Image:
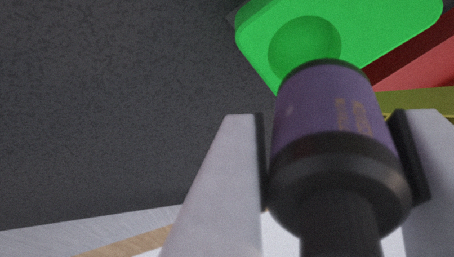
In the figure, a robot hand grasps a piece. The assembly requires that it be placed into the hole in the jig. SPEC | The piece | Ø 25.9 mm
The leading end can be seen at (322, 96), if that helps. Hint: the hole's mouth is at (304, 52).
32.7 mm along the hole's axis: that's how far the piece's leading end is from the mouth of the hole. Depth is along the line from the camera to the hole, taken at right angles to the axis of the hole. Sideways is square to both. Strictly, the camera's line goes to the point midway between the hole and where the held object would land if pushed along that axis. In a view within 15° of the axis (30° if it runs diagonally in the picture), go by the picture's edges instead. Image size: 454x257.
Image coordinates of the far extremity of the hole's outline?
(318, 80)
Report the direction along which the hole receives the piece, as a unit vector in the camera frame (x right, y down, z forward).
[0.05, -0.54, 0.84]
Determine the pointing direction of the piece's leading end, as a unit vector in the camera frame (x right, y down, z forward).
[0.21, -0.58, 0.79]
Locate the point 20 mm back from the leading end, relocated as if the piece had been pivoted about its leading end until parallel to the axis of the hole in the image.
(342, 136)
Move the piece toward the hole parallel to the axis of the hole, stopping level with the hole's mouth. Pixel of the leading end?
(301, 55)
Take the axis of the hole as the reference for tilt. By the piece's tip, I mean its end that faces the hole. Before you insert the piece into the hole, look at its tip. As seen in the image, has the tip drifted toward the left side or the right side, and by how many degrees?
The right side, 10 degrees
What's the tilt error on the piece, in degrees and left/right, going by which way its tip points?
10° right
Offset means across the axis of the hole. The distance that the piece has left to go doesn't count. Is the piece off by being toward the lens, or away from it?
Away from the lens, 1 mm.
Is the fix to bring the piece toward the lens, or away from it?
Toward the lens, 1 mm.
